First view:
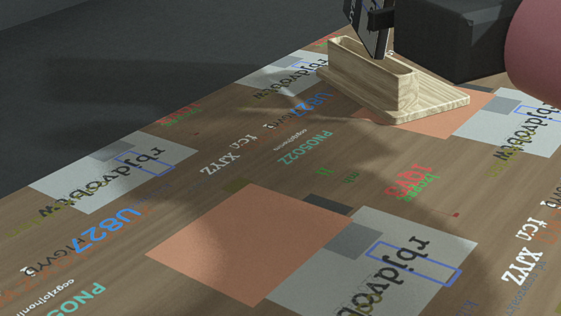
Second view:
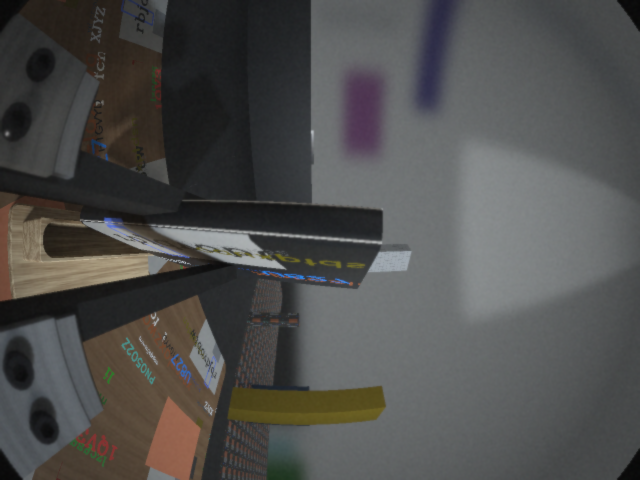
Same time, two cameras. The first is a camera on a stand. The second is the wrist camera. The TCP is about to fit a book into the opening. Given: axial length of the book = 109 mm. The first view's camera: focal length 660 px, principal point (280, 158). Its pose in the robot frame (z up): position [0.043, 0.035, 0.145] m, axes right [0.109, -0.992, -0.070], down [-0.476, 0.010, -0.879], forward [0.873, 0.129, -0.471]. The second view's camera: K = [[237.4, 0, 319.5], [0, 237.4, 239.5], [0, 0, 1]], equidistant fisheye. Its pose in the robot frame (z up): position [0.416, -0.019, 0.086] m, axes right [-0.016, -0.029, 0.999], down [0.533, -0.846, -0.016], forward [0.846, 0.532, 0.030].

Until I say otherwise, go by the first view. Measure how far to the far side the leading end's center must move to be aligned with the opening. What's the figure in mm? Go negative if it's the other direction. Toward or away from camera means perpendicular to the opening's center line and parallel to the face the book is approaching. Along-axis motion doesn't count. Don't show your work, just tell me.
-10.1
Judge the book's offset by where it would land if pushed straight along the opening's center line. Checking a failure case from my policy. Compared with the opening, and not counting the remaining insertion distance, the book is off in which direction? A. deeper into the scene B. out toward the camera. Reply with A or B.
A
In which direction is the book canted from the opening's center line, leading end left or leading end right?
Left
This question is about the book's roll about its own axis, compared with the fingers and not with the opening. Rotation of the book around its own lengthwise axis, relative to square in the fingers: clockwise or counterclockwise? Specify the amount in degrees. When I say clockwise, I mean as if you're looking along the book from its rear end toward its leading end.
Clockwise, 16.7°
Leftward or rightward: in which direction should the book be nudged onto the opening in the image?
Rightward
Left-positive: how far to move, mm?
-5.1 mm
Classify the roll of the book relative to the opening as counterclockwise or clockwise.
Clockwise
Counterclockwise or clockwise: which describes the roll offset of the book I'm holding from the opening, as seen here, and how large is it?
Clockwise, 16.3°.
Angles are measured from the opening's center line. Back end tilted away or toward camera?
toward
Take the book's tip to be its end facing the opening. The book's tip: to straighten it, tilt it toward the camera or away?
Toward, by 4.7°.
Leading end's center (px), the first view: (362, 32)
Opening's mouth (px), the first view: (369, 54)
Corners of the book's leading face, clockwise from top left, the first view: (341, 9), (353, 9), (385, 59), (371, 59)
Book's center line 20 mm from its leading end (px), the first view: (366, 5)
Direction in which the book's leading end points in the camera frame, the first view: [-0.08, 0.83, 0.55]
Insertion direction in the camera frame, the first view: [0.07, 0.88, 0.47]
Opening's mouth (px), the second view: (117, 241)
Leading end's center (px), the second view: (146, 242)
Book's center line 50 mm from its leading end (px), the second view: (222, 252)
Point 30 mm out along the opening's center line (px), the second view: (158, 240)
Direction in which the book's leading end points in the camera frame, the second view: [-0.99, -0.08, 0.13]
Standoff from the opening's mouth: 12.8 mm
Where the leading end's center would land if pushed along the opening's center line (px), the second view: (130, 242)
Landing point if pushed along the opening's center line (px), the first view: (362, 49)
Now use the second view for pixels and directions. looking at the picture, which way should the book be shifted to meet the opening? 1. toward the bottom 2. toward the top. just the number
2
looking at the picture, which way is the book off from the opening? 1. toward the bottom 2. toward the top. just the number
1
